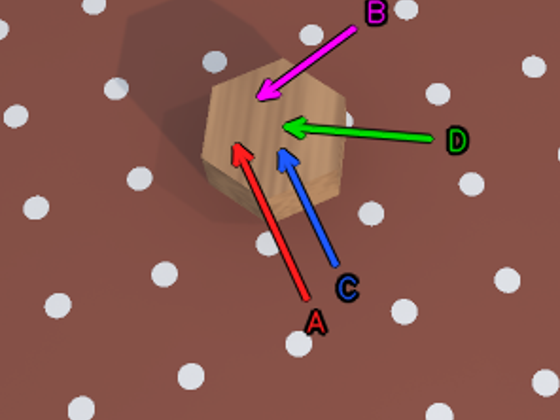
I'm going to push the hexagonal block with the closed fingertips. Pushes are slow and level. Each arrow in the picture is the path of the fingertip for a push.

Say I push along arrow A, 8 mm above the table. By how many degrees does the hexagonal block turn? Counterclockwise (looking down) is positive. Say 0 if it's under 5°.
-27
